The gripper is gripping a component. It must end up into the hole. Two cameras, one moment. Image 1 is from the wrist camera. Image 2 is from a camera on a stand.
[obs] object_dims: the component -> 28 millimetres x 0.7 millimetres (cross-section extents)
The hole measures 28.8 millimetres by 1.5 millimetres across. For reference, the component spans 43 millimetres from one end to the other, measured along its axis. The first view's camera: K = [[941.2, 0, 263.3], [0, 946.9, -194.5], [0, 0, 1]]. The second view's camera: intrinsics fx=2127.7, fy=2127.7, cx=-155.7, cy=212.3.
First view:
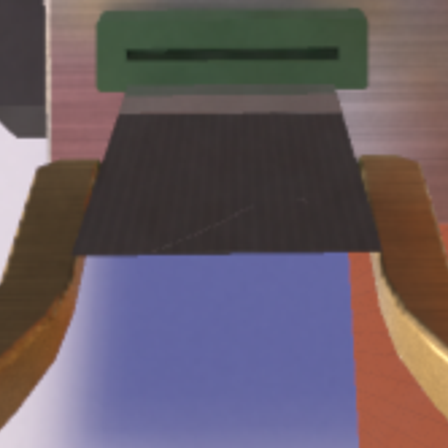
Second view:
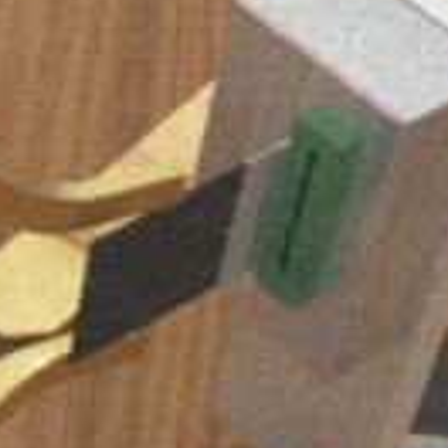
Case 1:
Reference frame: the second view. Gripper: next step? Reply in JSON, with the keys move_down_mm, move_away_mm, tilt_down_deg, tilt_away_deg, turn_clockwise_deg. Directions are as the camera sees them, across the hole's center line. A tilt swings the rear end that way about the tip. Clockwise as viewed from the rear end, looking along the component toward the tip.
{"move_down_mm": 3.6, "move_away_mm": -2.0, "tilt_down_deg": 0, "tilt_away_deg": 0, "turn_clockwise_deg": 0}
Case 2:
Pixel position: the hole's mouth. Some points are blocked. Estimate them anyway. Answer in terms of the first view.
(232, 55)
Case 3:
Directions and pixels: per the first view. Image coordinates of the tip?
(231, 86)
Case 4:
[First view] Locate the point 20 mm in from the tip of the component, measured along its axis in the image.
(229, 148)
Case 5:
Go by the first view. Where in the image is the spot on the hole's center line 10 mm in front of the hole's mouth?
(232, 80)
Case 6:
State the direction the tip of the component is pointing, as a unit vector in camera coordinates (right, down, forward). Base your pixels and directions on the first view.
[-0.03, -0.05, 1.00]
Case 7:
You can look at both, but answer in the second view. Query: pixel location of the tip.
(273, 203)
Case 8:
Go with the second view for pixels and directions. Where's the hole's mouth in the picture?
(294, 217)
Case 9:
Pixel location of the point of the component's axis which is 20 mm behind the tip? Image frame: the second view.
(184, 250)
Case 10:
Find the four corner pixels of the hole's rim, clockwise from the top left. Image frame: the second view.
(309, 148), (316, 154), (280, 281), (273, 276)
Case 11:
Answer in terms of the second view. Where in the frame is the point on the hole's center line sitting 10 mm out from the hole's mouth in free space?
(250, 240)
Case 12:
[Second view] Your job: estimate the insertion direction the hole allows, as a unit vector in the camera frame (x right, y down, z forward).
[0.80, -0.38, 0.46]
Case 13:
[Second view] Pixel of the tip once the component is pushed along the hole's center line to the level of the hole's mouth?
(276, 201)
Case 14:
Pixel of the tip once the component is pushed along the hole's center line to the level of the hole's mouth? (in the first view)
(231, 85)
